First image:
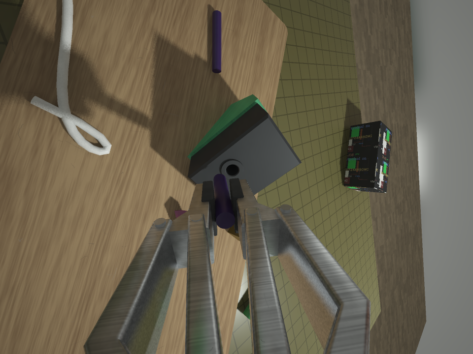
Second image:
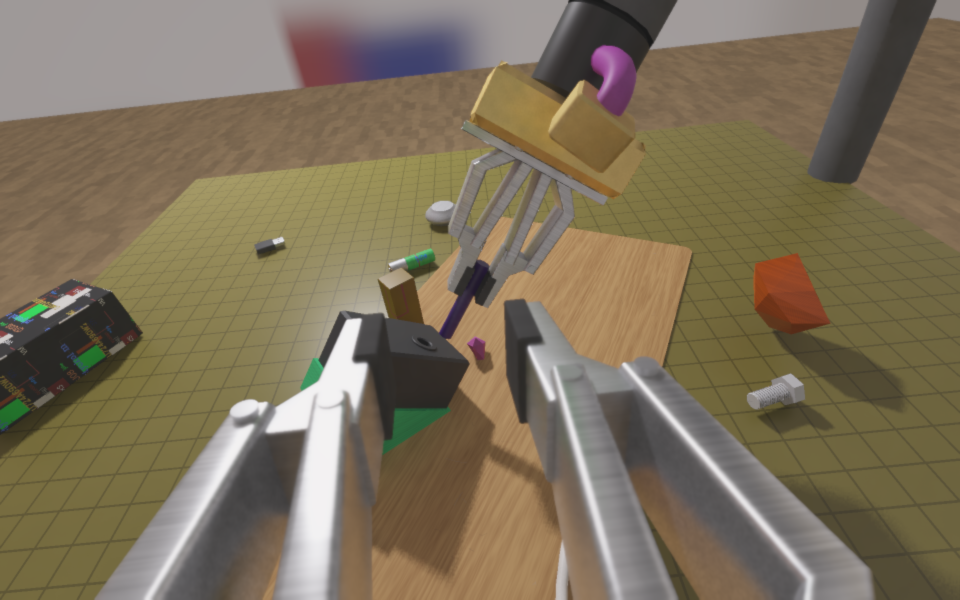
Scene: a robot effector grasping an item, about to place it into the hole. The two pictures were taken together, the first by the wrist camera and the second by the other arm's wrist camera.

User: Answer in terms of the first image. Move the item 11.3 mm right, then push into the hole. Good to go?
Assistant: No. Tilt the item's tail end 11.1° away from the camera, pivoting on its tip. Then make that move, and push it straight in.
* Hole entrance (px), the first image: (232, 170)
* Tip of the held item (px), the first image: (219, 179)
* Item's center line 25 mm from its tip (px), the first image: (221, 192)
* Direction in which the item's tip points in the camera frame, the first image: [-0.13, -0.33, 0.93]
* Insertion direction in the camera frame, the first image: [-0.12, -0.51, 0.85]
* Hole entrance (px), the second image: (424, 342)
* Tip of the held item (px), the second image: (445, 334)
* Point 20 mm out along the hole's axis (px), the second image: (436, 317)
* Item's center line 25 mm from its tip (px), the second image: (460, 306)
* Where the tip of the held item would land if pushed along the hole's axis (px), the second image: (439, 347)
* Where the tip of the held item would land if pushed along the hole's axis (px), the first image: (219, 172)
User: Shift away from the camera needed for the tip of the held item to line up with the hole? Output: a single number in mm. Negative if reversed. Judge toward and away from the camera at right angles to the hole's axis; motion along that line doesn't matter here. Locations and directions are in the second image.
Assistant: -3.0
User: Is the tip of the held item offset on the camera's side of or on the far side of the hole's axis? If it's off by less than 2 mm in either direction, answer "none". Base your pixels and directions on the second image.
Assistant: Far side
